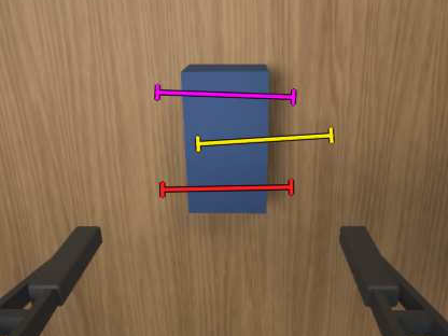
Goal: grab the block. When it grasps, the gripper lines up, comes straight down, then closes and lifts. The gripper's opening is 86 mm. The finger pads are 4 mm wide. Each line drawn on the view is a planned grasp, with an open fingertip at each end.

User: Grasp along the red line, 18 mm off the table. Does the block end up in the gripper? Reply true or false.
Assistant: true
